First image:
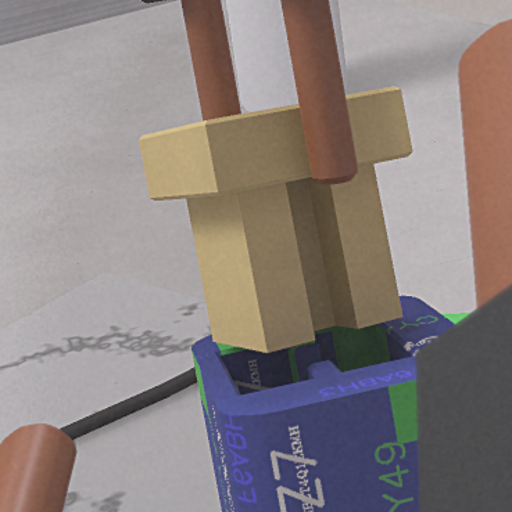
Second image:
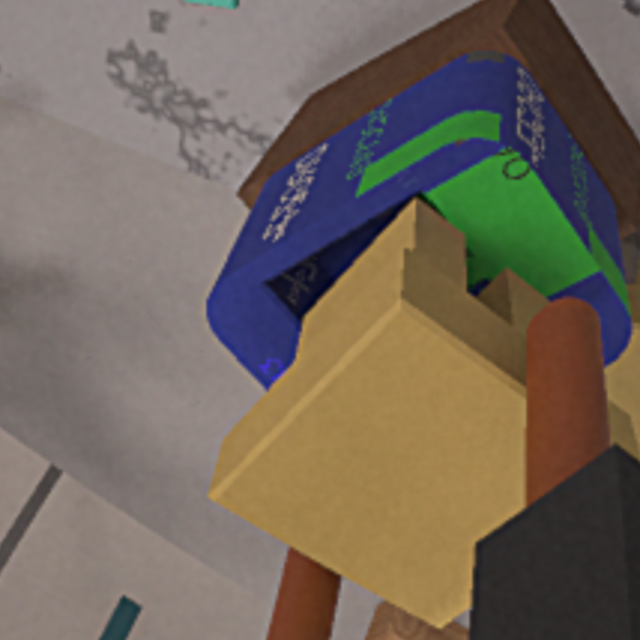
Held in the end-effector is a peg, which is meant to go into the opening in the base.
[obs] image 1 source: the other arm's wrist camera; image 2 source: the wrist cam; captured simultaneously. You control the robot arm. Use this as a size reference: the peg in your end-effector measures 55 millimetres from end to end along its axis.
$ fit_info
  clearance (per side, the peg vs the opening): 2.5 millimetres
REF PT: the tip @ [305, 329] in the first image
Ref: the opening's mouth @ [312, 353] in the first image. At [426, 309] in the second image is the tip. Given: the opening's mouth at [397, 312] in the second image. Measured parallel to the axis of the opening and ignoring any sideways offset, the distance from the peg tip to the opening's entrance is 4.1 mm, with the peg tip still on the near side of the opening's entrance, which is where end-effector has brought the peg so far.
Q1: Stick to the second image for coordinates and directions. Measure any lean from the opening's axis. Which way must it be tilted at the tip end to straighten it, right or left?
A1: right
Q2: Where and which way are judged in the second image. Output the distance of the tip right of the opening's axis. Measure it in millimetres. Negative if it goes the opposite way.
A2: 6
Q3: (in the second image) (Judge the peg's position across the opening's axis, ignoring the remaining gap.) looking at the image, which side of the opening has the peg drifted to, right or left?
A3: right
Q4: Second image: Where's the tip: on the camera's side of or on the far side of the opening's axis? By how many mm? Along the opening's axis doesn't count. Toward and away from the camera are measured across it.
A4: 5 mm to the camera's side
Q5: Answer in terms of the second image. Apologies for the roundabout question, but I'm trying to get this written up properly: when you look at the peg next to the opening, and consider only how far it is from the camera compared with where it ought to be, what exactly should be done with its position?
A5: Move it farther from the camera
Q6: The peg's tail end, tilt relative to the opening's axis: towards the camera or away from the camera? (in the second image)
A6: Towards
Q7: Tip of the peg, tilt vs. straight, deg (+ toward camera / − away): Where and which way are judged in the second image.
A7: -4°
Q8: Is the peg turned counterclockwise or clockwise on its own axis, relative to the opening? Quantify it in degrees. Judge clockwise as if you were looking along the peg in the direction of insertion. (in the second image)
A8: 15° counterclockwise
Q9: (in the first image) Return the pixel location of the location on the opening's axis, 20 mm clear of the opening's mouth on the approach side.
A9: [298, 273]
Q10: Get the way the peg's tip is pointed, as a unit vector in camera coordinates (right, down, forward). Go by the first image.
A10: [0.19, 0.98, -0.01]
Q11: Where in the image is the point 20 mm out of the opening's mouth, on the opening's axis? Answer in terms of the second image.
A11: [386, 370]
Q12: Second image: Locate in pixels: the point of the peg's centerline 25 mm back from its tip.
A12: [425, 380]
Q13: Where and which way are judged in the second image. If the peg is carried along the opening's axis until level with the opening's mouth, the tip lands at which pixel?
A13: [428, 298]
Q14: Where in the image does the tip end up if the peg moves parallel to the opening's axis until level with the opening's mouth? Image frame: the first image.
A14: [308, 345]
